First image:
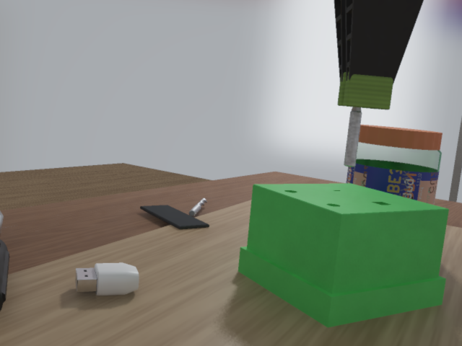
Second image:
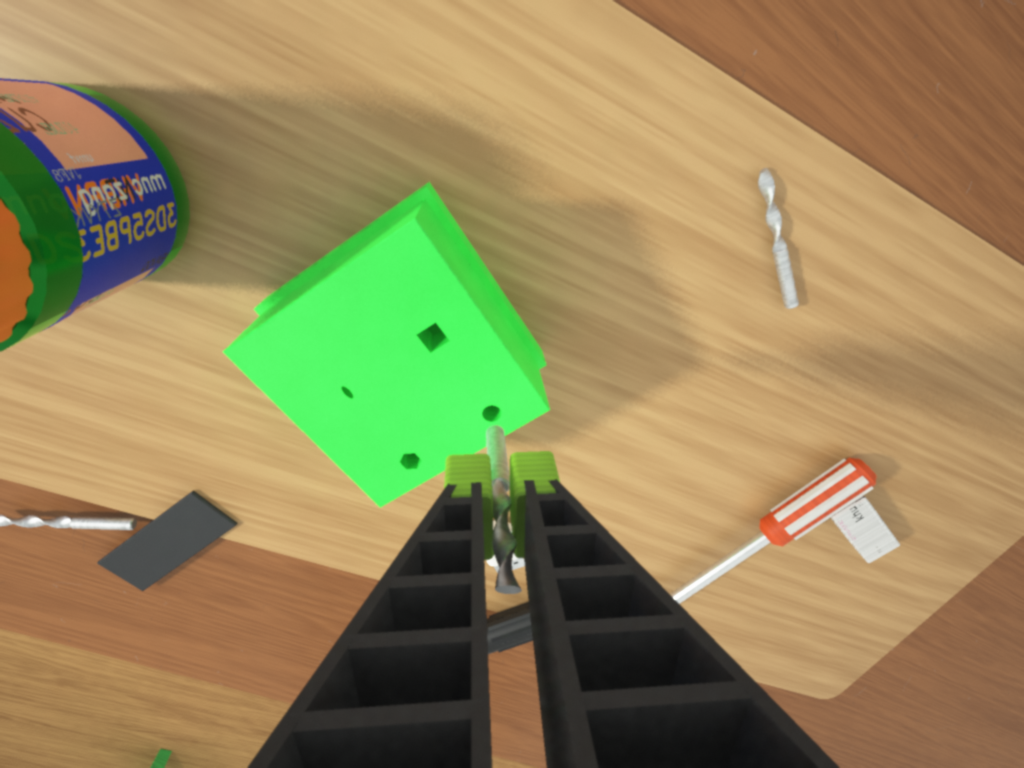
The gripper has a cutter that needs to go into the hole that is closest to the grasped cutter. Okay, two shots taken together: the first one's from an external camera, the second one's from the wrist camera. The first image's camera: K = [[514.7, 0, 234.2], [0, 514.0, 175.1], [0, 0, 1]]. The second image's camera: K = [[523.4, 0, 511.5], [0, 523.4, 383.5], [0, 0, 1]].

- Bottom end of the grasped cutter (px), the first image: (349, 166)
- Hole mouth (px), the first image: (333, 205)
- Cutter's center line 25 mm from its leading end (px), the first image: (356, 112)
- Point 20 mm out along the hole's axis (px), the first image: (338, 163)
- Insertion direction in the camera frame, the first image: [-0.09, 0.99, 0.14]
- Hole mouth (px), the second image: (491, 413)
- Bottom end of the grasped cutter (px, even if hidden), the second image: (495, 431)
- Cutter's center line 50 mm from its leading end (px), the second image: (506, 560)
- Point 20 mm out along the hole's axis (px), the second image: (494, 447)
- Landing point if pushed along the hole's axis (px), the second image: (492, 399)
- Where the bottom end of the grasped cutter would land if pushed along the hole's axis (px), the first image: (344, 206)

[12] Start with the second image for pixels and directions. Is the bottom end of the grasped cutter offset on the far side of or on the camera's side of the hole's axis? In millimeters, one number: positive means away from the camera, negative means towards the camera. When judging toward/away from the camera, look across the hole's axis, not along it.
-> -5.1

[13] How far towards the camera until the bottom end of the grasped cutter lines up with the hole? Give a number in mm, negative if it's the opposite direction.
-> -5.1

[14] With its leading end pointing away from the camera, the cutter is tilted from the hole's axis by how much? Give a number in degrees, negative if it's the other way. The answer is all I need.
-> 0

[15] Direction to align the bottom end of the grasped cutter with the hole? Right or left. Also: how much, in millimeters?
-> Left, 0.6 mm
